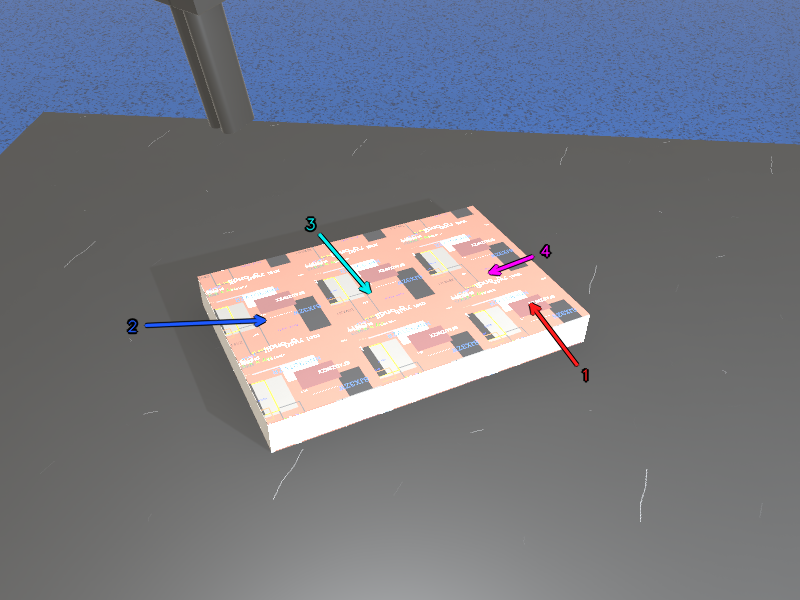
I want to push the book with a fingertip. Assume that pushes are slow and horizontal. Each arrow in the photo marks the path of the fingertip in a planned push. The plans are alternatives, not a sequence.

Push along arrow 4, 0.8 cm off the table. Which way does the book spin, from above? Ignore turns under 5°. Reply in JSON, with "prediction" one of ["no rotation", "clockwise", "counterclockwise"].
{"prediction": "no rotation"}

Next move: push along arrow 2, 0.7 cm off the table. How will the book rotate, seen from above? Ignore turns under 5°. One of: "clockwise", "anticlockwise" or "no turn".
no turn

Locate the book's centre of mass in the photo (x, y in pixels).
(388, 309)
